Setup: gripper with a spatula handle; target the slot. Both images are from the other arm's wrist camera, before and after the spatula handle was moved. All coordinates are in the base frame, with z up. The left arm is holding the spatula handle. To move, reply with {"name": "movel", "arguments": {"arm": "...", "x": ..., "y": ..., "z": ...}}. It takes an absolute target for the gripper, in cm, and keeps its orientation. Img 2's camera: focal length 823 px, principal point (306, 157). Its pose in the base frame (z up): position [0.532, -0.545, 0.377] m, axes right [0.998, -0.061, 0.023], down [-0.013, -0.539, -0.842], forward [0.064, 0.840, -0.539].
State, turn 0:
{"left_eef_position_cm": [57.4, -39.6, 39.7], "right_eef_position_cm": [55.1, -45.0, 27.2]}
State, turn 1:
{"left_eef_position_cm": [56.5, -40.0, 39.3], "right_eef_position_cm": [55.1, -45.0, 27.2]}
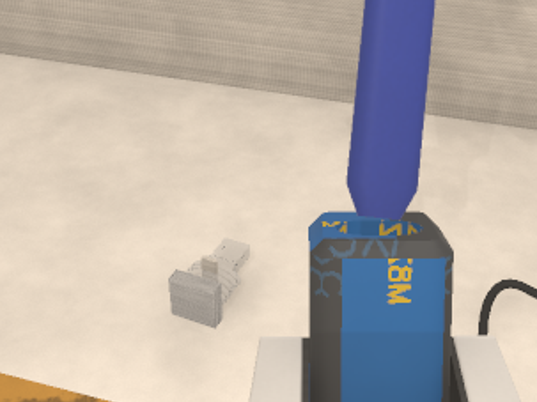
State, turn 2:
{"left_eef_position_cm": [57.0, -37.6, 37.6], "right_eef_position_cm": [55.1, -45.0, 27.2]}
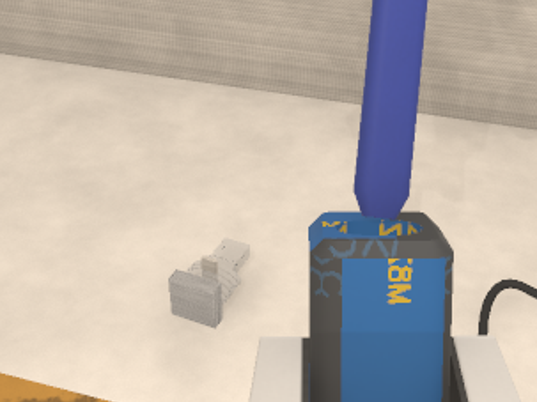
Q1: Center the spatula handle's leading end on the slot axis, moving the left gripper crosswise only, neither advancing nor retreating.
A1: {"name": "movel", "arguments": {"arm": "left", "x": 57.0, "y": -37.9, "z": 37.7}}
